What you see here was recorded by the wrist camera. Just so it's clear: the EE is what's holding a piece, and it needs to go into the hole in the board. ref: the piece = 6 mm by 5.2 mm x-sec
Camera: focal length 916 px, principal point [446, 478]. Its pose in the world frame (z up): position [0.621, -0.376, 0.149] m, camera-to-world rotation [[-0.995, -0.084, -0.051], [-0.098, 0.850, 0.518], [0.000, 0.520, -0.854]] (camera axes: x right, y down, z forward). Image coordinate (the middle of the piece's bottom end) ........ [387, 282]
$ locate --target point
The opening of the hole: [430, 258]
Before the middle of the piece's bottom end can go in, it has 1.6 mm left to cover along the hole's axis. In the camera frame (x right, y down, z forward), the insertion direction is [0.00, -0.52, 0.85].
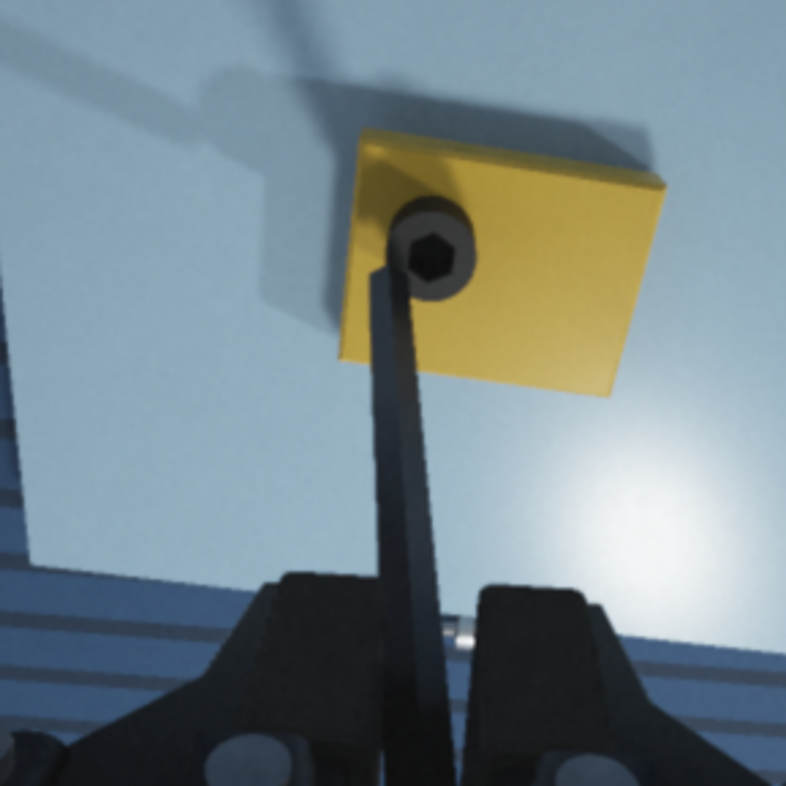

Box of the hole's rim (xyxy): [407, 234, 454, 281]
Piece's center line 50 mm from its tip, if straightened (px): [356, 481]
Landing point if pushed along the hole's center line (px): [388, 278]
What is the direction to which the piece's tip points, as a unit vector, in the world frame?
[0.10, -0.18, -0.98]
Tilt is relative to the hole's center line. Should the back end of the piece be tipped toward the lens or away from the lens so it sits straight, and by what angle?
Toward the lens, 11°
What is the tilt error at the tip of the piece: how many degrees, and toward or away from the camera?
11° toward the camera
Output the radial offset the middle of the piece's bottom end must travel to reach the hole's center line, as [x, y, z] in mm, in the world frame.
[-5.3, -3.3, 0.0]
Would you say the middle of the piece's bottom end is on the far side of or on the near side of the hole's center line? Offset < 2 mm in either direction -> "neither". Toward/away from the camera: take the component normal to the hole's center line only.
Far side
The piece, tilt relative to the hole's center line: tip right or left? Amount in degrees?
Left, 6°
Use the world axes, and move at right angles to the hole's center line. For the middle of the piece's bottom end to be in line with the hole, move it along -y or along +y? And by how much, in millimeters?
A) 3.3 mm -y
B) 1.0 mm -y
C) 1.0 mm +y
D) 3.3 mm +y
A
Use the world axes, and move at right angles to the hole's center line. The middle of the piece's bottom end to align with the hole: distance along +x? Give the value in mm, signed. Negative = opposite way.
-5.3
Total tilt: 12°
